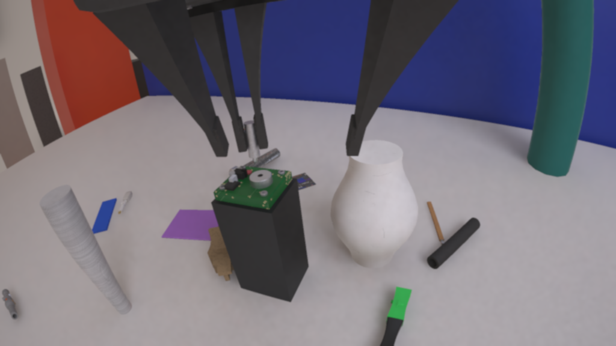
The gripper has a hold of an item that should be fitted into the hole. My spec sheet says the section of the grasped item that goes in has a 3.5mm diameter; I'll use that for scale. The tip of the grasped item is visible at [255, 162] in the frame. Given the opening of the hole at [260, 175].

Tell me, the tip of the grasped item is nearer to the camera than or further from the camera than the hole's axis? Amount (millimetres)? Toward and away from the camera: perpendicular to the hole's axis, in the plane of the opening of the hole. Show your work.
Lower end at [255, 162], hole at [260, 175]
Gap along the axis ≈ 12.9 mm
Pushed straight in, it lands at [258, 178]
Its miss has a component of 2.8 px nearer to the camera
Scale that way ≈ 0.69 px/mm
Offset = 2.8 / 0.69 = 4.1 mm
Answer: Nearer, 4.1 mm
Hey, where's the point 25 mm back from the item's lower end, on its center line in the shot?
[250, 128]
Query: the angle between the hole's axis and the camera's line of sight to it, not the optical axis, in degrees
61°
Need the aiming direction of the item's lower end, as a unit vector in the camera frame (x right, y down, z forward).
[0.07, 0.88, 0.47]
